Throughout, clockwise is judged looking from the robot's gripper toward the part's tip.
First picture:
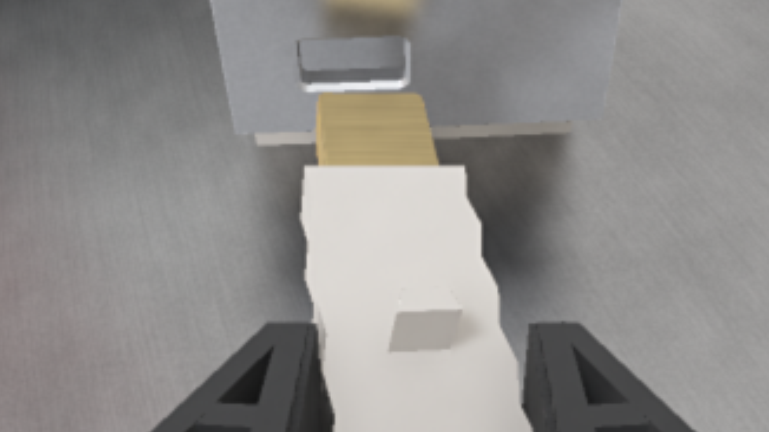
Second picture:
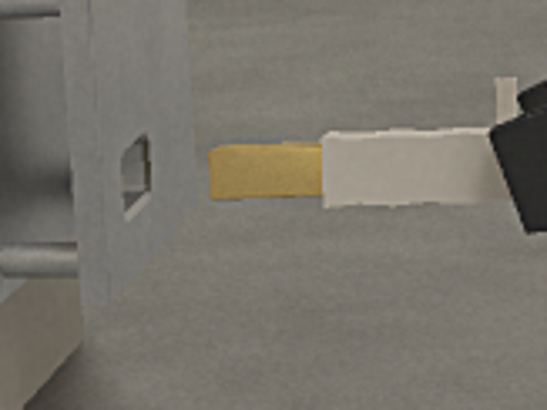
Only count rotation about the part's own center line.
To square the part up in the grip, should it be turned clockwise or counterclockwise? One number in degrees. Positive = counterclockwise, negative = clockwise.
+8.6
